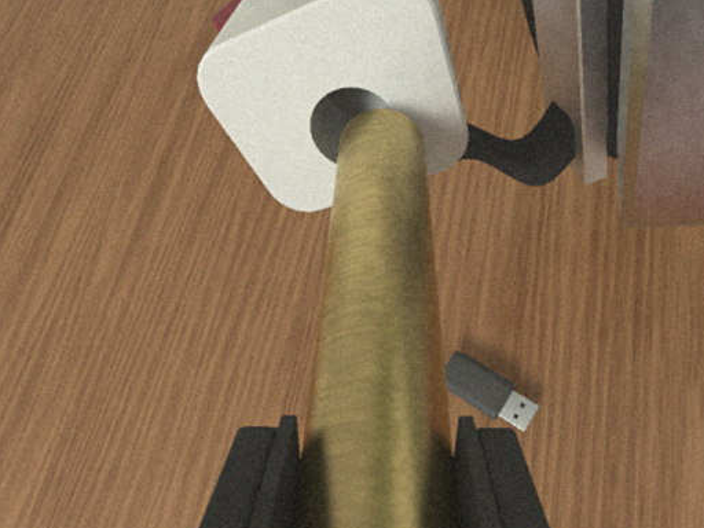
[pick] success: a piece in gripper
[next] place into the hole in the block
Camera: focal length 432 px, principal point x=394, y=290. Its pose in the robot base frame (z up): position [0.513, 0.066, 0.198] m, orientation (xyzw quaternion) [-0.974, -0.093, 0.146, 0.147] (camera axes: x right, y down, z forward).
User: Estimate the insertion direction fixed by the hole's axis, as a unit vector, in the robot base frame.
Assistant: [-0.31, 0.88, -0.35]

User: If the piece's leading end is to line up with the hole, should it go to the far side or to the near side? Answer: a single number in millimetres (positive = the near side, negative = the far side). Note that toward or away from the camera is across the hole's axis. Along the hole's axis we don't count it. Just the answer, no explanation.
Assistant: 2.2

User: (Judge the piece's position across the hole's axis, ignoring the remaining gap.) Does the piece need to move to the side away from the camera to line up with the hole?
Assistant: No

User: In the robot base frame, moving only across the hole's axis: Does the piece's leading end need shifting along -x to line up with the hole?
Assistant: Yes

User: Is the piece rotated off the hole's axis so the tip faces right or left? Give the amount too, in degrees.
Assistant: Left, 0.5 degrees

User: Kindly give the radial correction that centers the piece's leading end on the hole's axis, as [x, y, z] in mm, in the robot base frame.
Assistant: [-4.9, -0.1, 4.0]

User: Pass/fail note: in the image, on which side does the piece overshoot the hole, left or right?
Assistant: Right

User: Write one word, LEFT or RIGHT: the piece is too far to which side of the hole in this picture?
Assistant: RIGHT

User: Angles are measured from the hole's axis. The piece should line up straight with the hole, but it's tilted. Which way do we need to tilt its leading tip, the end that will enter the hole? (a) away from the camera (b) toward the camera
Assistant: a

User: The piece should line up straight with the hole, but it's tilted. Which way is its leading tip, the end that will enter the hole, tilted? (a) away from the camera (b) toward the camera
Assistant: b
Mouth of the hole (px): x=354, y=131
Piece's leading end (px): x=382, y=148
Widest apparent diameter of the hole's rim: 89 px
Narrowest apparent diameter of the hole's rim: 80 px
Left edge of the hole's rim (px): x=309, y=126
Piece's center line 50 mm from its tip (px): x=378, y=369
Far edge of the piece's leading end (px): x=378, y=183
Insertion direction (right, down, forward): [0.00, -0.76, 0.65]
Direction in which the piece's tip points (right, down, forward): [-0.01, -0.78, 0.62]
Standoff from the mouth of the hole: 2.0 mm
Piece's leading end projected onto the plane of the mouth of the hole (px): x=382, y=143
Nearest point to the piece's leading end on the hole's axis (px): x=353, y=136
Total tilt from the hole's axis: 1.9 degrees
